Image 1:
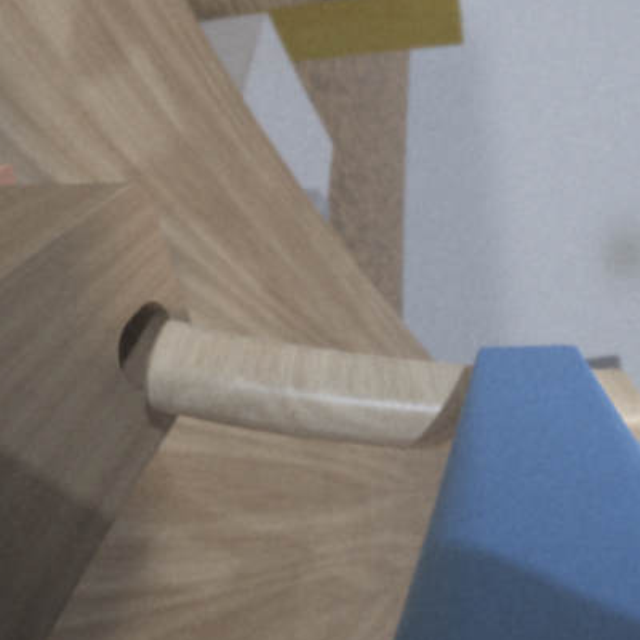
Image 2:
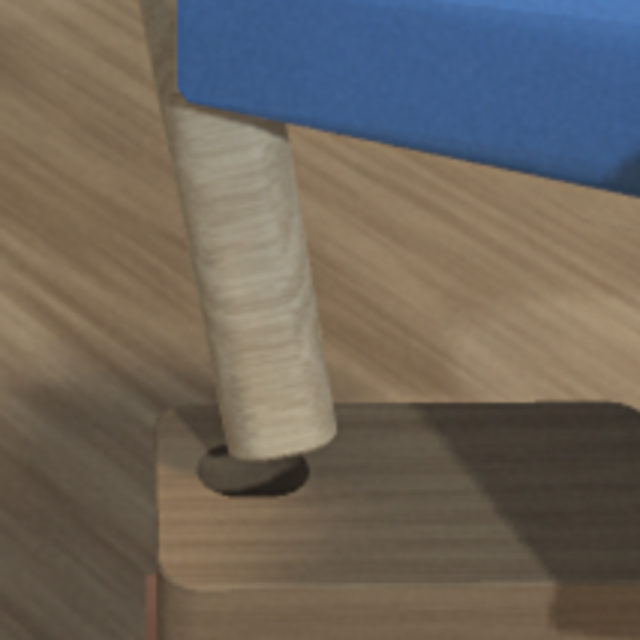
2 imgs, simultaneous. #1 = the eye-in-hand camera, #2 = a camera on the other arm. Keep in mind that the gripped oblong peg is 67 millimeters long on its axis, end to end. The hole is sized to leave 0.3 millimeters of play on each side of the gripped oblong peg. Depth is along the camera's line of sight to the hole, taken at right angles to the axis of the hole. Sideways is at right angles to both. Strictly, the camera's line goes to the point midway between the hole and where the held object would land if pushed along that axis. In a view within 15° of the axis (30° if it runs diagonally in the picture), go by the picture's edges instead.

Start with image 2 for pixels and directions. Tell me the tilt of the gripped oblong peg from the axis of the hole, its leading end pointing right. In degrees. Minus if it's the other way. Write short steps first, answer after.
Leading end at [283, 444]
30 mm back along its center line: [238, 198]
If it were straight, that would be at [296, 228]
The difference has a component of 60.6 px left
At about 8.85 px/mm, that's 60.6 / 8.85 = 6.8 mm
Its tail end leans asin(6.8 / 30) = 13° that way, so its leading end points right
Answer: 13
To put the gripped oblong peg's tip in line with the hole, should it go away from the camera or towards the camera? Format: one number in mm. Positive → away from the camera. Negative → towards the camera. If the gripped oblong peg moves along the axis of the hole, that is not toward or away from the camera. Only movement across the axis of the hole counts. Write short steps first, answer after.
Image 2: leading end at [283, 444], hole at [253, 469]
Image 1: leading end at [158, 362], hole at [147, 344]
Let g be the gap along the axis, d the offset away from image 2's camera, and s the offset to the right in image 2
s ≈ 3.6 mm
In image 2 it looks 3.2 mm out along the axis: 0.77 g + 0.64 d - 0.01 s = 3.2
In image 1 it looks 2.2 mm across the axis (down is positive): 0.84 d + 0.55 s = 2.2
Solving: g = 4.0 mm, d = 0.3 mm
Answer: -0.3
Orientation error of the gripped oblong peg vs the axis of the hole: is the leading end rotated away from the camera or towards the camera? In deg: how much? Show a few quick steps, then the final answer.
If it were straight, the gripped oblong peg would be seen about 51° from end-on
It's seen about 70° from end-on
Its tail end leans 70 - 51 = 19° away from the camera, so its leading end points towards the camera
Answer: towards, 19°
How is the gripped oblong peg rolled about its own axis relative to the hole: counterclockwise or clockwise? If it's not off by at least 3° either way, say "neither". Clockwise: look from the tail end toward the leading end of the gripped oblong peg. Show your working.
Across its leading end, its midline runs from [235, 454] to [331, 435]
Matched to the hole, that would run from [235, 454] to [331, 435]
So it's rolled about 0°
Answer: neither
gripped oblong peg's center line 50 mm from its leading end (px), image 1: [521, 409]
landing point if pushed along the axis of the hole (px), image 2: [281, 469]
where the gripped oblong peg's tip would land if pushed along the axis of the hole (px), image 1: [135, 359]
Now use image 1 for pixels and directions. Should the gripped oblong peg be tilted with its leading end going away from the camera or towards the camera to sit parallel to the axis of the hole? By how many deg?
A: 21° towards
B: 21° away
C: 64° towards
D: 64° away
B
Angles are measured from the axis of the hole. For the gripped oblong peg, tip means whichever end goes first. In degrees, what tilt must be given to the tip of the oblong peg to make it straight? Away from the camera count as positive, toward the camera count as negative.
+21°
